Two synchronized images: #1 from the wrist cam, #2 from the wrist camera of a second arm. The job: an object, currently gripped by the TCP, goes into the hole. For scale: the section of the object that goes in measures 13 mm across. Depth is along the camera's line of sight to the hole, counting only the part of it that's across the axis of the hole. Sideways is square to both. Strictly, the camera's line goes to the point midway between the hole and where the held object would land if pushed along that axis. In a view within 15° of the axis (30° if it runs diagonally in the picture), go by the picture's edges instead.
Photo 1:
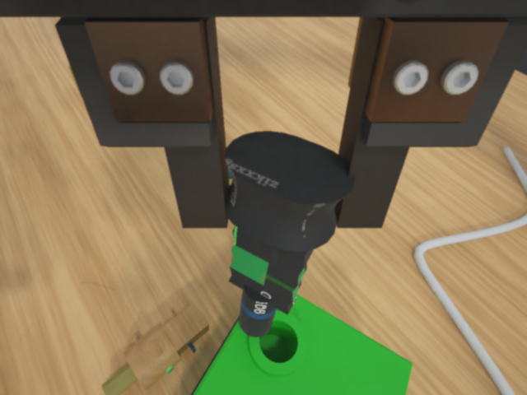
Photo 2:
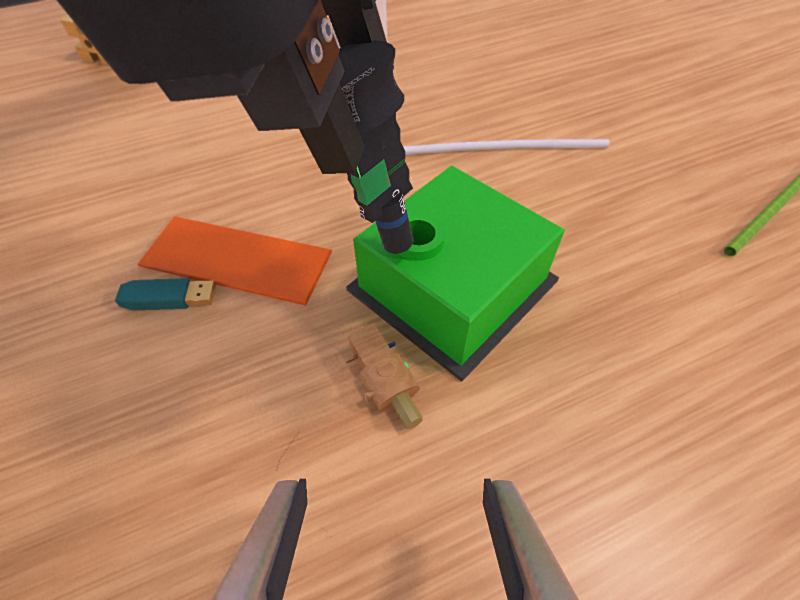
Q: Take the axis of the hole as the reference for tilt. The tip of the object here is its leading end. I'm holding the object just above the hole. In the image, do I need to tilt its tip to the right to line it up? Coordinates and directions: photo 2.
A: No
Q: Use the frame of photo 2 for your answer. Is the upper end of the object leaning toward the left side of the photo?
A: Yes
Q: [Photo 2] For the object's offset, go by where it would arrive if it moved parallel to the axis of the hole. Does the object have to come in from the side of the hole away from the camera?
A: No
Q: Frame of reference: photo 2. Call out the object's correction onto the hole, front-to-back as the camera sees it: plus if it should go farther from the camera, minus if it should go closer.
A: +7 mm
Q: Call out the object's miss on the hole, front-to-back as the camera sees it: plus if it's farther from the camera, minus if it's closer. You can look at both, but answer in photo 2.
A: -7 mm
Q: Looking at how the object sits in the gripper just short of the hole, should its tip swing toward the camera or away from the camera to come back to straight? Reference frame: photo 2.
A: Its tip should swing 3° away from the camera.
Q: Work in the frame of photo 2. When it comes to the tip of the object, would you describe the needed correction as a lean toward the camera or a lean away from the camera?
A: Away
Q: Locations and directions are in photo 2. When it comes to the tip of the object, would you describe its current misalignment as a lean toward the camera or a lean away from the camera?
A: Toward
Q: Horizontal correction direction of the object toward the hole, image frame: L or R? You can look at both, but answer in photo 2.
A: R
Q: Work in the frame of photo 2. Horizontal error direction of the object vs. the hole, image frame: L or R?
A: L
